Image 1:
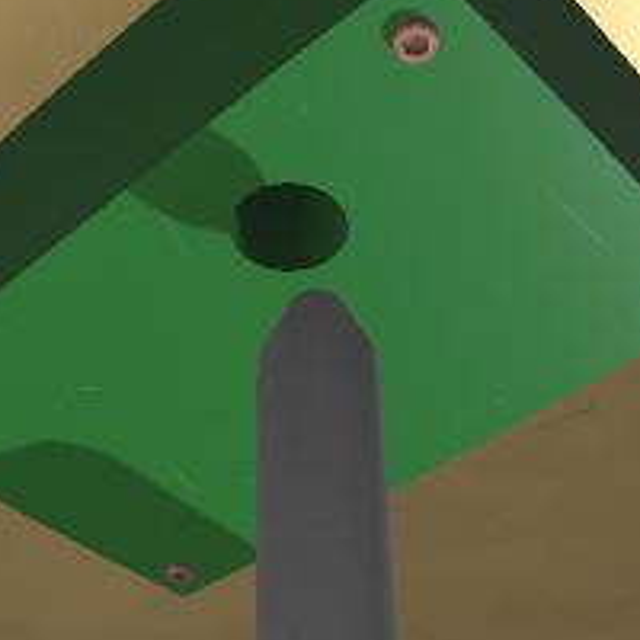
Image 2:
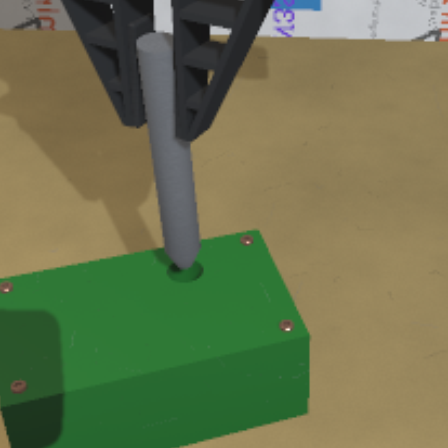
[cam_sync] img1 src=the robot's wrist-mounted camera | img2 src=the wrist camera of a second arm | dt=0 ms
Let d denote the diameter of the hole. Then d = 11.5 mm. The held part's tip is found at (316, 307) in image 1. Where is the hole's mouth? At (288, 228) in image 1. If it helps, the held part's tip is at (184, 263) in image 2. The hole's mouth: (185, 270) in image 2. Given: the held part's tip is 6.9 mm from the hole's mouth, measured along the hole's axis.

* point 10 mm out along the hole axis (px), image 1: (288, 303)
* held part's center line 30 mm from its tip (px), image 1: (325, 593)
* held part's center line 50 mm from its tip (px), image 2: (168, 128)
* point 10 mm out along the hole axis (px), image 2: (183, 246)
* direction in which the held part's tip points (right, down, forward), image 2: [-0.03, 0.77, 0.64]
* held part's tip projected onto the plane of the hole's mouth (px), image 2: (186, 280)
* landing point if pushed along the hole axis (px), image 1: (315, 256)
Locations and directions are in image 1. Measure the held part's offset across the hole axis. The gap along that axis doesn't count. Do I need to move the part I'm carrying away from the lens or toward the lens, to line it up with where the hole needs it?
I need to move it toward the lens.
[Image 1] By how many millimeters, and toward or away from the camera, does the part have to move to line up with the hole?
4 mm toward the camera.
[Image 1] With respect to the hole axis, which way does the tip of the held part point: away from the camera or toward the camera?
toward
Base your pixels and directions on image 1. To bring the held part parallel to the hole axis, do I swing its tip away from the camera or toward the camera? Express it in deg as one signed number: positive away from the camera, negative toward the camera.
3
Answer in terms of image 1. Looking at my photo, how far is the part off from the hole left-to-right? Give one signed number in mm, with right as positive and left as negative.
+3 mm
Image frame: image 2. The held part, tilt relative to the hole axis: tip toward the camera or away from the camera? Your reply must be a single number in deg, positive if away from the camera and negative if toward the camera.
3
